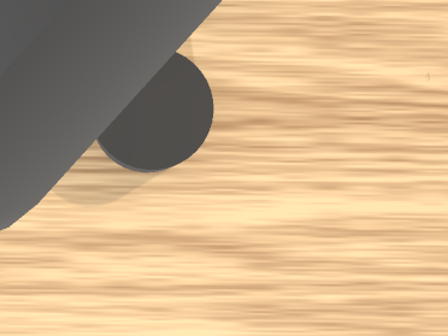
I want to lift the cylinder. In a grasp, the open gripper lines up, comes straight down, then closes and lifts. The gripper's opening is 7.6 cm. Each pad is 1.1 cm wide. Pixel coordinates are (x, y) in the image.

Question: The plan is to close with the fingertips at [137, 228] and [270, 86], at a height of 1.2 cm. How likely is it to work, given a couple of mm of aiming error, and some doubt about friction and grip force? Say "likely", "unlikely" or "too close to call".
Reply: unlikely
